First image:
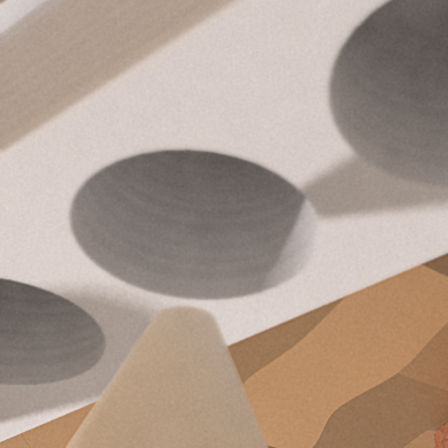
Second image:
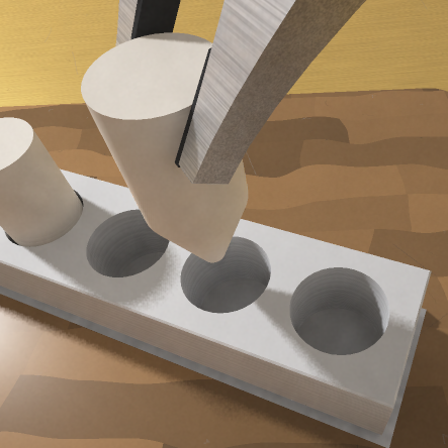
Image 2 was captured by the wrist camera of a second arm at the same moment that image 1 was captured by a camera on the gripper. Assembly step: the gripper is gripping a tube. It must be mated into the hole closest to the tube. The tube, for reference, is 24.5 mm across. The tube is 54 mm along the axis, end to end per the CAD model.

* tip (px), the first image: [185, 322]
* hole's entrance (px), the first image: [197, 232]
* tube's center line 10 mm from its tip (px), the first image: [175, 416]
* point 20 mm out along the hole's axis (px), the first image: [175, 407]
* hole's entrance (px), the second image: [225, 272]
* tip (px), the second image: [213, 253]
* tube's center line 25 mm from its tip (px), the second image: [192, 189]
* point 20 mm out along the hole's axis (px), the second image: [211, 229]
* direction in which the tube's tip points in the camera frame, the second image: [0.09, 0.55, 0.83]
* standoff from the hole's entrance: 10.3 mm
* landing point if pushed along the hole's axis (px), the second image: [221, 273]
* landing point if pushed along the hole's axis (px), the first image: [195, 240]

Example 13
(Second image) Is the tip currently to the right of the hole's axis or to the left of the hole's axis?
left

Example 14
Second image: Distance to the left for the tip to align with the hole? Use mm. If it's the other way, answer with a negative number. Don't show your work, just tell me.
-1.3

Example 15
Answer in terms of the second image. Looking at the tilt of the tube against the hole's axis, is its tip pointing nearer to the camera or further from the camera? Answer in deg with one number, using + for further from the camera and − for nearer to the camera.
1

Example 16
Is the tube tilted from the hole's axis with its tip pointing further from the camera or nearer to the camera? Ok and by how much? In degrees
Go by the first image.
0°

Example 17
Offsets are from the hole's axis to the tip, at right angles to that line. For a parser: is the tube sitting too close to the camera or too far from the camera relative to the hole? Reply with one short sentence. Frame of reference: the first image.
It is too far from the camera.
